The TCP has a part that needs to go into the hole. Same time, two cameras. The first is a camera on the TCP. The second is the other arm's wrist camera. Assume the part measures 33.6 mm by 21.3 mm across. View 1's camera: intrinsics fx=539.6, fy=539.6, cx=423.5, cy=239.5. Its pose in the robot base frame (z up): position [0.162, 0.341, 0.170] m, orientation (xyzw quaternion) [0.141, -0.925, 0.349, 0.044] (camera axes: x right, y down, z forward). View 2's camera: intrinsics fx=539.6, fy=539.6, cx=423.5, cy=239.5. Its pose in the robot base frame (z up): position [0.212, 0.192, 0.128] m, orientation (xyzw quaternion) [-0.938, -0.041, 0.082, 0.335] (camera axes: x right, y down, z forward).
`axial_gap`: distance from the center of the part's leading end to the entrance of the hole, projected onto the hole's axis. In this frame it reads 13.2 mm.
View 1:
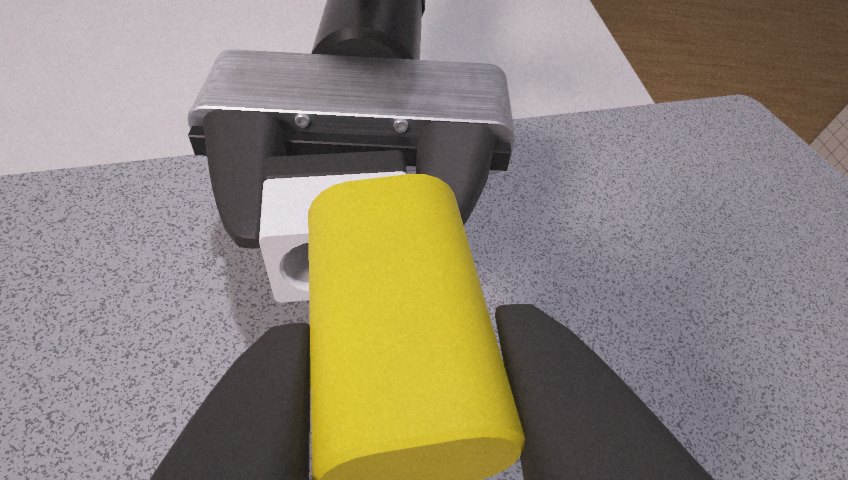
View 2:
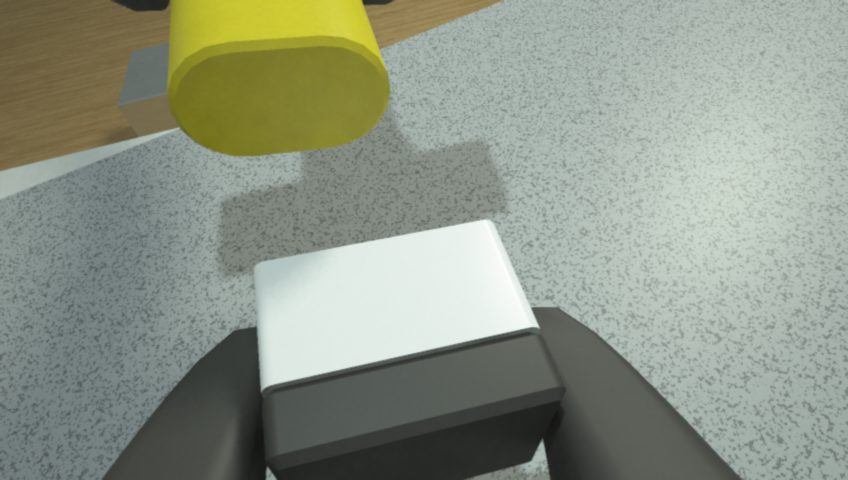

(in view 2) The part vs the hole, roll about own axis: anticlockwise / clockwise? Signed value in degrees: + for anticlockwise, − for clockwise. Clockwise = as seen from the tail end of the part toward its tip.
3.8
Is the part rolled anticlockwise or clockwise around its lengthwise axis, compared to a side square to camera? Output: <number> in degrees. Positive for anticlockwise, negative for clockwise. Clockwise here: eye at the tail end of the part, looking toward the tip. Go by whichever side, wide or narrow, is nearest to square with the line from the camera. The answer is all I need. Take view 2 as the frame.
0.5
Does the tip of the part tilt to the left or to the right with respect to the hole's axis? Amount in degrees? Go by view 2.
0.5° right
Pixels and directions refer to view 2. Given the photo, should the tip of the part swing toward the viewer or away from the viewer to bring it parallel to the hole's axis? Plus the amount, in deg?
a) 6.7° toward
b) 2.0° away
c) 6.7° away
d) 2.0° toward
d
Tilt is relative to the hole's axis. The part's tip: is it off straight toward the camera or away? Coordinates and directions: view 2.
Away, by 2.0°.
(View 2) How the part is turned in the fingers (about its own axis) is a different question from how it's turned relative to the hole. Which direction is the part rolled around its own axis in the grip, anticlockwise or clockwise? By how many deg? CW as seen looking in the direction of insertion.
0.1° anticlockwise
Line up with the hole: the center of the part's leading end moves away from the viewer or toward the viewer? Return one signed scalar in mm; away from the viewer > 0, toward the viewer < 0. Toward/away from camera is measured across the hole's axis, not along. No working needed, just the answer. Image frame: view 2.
36
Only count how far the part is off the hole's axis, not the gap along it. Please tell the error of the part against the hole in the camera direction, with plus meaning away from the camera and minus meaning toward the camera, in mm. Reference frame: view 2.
-36 mm
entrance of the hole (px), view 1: [342, 266]
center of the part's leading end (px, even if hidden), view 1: [382, 210]
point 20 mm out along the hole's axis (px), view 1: [346, 325]
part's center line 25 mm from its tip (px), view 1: [396, 298]
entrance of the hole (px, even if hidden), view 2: [382, 290]
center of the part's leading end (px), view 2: [285, 105]
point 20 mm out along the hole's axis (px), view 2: [364, 215]
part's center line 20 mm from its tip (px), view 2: [274, 34]
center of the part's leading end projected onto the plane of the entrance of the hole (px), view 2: [293, 161]
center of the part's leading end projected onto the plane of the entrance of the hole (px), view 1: [377, 171]
